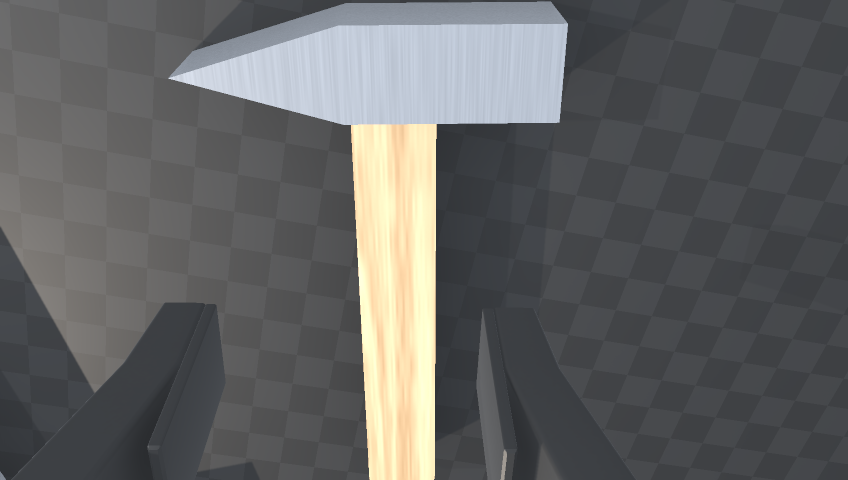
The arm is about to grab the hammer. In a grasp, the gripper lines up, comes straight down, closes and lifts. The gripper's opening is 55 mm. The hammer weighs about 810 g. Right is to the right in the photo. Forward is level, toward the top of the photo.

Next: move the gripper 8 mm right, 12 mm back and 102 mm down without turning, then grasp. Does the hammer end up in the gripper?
No.

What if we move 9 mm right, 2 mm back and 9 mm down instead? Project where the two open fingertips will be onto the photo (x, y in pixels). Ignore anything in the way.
(270, 325) and (513, 329)

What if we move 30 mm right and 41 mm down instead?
(369, 248) and (579, 252)

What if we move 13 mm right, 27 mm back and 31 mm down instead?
(310, 353) and (516, 355)

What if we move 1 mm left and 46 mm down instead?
(256, 239) and (462, 243)

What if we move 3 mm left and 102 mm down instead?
(276, 157) and (443, 161)

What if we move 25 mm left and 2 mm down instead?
(105, 340) and (361, 343)
